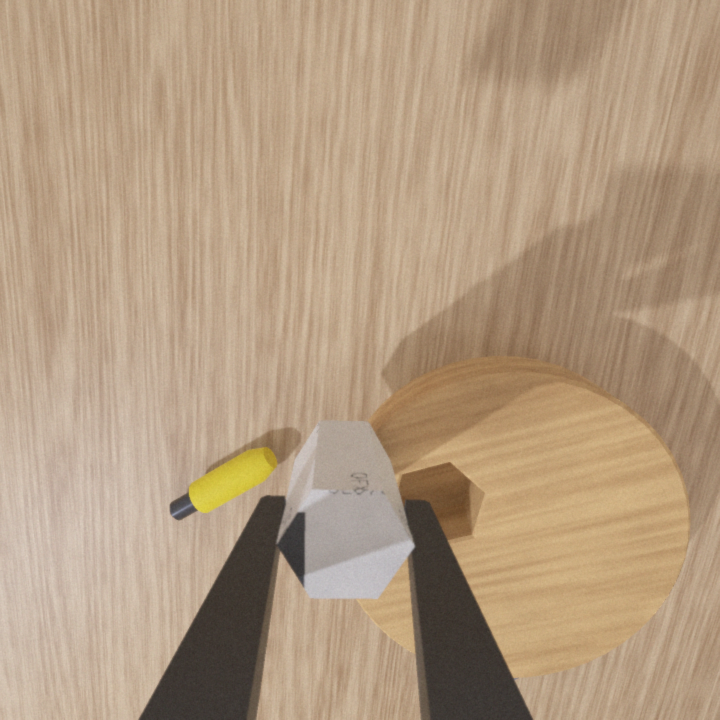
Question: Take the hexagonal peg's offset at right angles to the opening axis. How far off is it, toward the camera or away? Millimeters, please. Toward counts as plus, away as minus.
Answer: +19.1 mm

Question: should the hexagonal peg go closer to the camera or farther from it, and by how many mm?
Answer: farther from the camera, 19.1 mm

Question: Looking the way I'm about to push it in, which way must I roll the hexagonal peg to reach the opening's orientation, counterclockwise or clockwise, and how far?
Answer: Counterclockwise, 20.0°.

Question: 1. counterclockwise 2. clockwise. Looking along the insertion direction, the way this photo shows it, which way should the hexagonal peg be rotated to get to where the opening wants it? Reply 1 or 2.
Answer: 1

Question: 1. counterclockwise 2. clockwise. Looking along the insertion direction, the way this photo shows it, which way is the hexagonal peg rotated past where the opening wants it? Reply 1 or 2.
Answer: 2

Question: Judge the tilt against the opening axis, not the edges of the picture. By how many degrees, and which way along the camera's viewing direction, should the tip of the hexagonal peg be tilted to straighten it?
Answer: 2.4° toward the camera

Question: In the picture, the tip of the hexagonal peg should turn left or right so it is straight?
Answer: right

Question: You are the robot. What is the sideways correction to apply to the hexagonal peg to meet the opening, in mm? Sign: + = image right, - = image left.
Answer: +32.5 mm

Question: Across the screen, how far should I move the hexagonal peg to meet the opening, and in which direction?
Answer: 32.5 mm to the right
